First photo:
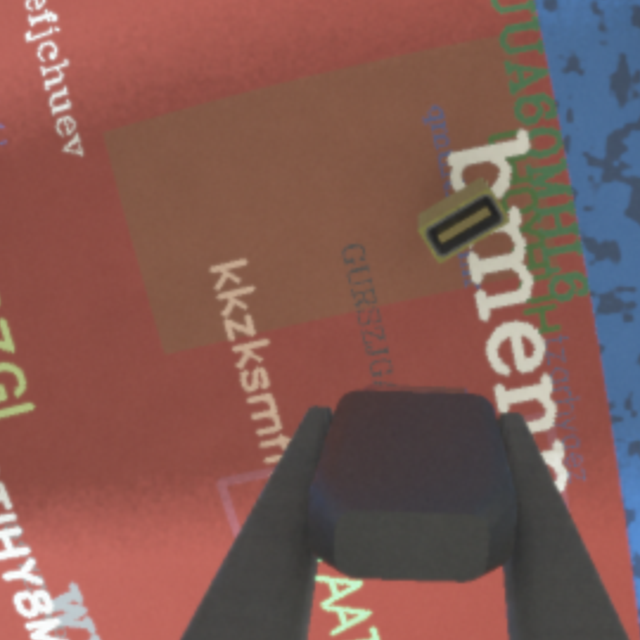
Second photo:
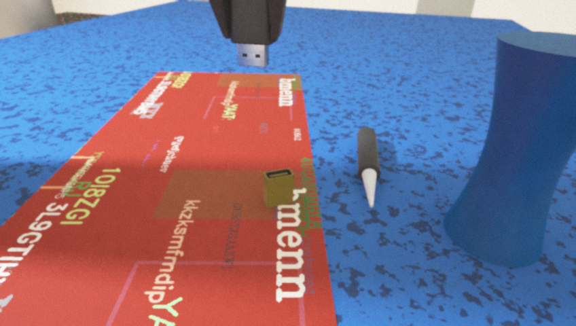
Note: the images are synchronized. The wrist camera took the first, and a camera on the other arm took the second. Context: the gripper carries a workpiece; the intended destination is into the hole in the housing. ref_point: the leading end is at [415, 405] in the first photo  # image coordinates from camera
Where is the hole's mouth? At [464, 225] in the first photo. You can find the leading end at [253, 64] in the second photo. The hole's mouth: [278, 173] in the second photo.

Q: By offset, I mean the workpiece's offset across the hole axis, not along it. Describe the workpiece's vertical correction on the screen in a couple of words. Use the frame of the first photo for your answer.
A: Move it up

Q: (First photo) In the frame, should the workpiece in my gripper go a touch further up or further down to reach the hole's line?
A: up

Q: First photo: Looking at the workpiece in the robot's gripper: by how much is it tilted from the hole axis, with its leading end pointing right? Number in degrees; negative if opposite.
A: +1

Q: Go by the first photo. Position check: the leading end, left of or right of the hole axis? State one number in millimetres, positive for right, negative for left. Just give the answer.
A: -11.0

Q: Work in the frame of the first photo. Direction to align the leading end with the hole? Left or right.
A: Right

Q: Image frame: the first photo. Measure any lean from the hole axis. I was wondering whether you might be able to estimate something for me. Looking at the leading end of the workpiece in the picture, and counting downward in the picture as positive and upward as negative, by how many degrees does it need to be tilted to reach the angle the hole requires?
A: -3°

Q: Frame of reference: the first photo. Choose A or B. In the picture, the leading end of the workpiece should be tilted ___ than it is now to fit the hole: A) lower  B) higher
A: B

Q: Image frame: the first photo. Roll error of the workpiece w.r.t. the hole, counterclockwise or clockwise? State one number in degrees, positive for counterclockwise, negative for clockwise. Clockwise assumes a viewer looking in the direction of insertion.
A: -33

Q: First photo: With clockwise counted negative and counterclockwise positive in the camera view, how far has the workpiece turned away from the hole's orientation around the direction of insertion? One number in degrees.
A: -33°

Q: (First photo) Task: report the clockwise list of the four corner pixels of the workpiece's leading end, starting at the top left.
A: [363, 383], [469, 387], [467, 427], [362, 424]

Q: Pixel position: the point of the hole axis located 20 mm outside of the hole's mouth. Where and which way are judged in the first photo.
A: [469, 240]

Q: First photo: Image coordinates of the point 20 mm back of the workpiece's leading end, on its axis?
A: [414, 449]

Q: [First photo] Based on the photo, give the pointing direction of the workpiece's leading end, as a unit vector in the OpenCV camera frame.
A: [-0.01, -0.30, 0.95]

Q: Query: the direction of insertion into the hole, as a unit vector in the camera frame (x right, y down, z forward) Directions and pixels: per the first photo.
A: [-0.02, -0.35, 0.94]

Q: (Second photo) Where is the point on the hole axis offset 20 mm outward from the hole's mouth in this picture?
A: [279, 147]

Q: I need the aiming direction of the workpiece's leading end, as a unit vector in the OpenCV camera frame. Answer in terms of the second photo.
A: [-0.02, 0.89, 0.46]

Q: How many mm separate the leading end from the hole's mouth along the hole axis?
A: 76.0 mm

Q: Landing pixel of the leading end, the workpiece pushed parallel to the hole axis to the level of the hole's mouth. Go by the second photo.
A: [256, 184]

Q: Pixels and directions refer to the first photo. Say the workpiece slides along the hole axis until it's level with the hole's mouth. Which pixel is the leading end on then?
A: [415, 293]
